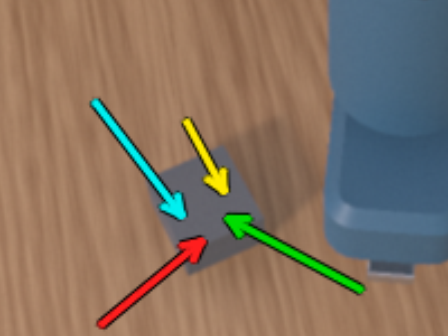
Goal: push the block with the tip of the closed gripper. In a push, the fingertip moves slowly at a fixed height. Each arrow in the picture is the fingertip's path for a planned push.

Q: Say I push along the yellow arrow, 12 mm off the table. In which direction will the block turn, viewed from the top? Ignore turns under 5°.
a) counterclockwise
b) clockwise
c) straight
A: b
